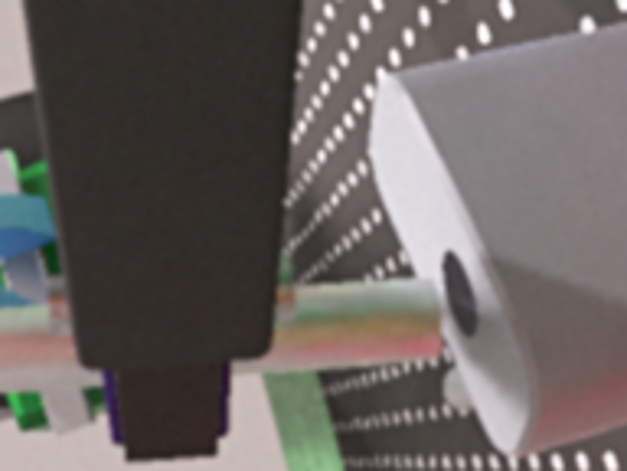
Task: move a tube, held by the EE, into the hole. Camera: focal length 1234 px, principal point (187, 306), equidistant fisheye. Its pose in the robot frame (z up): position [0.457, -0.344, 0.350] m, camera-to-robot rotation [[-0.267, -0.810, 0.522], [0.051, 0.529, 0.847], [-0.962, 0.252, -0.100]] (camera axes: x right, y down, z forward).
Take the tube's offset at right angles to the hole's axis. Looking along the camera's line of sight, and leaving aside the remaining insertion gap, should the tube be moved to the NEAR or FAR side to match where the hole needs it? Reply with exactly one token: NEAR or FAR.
NEAR
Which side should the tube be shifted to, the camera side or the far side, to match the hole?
The camera side, 4.1 mm.
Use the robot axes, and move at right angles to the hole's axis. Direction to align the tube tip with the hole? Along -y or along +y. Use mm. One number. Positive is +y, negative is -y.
-4.6
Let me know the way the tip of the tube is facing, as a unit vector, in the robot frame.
[-0.19, 0.04, -0.98]
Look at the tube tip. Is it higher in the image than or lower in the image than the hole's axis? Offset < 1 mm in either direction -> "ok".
lower
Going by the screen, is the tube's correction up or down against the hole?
The correction is up on the screen.
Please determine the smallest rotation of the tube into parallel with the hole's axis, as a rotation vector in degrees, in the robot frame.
[-3, -11, 0]
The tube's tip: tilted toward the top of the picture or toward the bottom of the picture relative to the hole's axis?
down
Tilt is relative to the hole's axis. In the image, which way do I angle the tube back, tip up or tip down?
Tip up
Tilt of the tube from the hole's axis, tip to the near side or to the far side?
near side
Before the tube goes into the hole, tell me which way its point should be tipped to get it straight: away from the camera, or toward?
Away
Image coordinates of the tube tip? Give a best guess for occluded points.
(432, 318)
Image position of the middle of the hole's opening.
(459, 293)
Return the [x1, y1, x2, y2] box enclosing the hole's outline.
[441, 249, 477, 337]
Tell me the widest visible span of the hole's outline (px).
91
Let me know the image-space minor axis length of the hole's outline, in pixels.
28
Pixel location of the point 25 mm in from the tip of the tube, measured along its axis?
(226, 334)
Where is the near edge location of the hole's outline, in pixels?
(473, 289)
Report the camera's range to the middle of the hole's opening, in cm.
14.7 cm
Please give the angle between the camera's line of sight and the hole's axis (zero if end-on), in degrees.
72
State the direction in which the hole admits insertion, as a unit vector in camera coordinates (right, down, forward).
[0.96, -0.25, 0.10]
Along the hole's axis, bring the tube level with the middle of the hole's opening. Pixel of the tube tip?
(453, 312)
